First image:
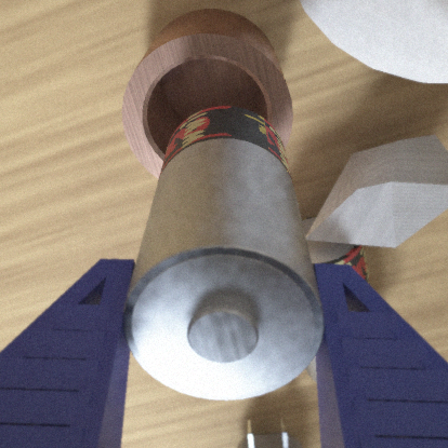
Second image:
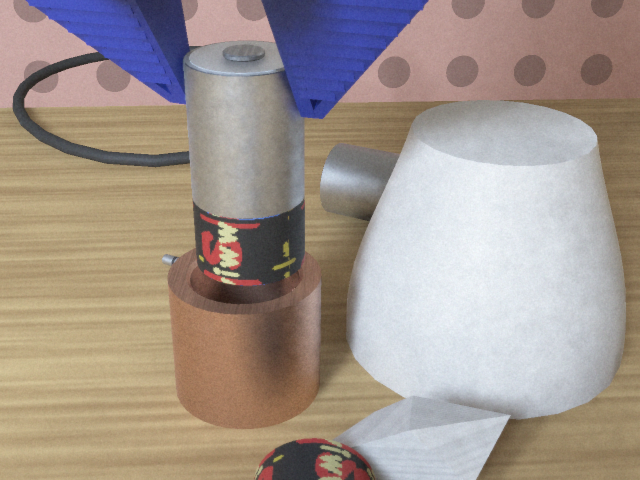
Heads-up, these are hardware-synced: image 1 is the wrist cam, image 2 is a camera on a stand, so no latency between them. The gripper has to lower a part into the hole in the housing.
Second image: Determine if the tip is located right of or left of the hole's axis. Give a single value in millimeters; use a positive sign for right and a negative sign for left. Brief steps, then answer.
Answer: Tip at (251, 258), hole at (244, 273)
Gap along the axis ≈ 8.4 mm
Pushed straight in, it lands at (251, 288)
Its miss has a component of 6.6 px right
Scale that way ≈ 4.03 px/mm
Offset = 6.6 / 4.03 = 1.6 mm
Final answer: 1.6
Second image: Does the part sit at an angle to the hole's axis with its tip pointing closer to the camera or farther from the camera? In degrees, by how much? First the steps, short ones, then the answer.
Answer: If it were straight, the part would be seen about 61° from end-on
It's seen about 61° from end-on
Its rear end leans 61 - 61 = 0°
Final answer: 0 degrees
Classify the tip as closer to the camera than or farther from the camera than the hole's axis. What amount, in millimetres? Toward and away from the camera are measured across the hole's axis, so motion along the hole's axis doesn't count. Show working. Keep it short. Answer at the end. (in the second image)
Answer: The second image: tip at (251, 258), hole at (244, 273)
The first image: tip at (225, 162), hole at (207, 119)
Let g be the gap along the axis, d the offset away from the second image's camera, and s the offset to the right in the second image
s ≈ 1.6 mm
In the second image it looks 3.4 mm out along the axis: 0.87 g + 0.5 d = 3.4
In the first image it looks 8.7 mm out along the axis: 0.35 g - 0.83 d - 0.42 s = 8.7
Solving: g = 8.4 mm, d = -7.8 mm
Final answer: closer, 7.8 mm
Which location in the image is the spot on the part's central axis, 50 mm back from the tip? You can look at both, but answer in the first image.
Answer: (222, 330)
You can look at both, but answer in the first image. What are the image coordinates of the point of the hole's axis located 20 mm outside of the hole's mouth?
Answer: (203, 156)
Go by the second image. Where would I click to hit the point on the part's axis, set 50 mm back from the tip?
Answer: (243, 56)
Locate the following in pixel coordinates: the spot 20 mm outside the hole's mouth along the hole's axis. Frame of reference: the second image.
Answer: (242, 201)
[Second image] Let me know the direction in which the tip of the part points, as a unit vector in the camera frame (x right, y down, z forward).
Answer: [-0.01, 0.88, 0.47]
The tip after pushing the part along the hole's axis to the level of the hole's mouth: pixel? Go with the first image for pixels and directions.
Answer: (225, 146)
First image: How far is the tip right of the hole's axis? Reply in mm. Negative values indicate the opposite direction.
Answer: 4.6
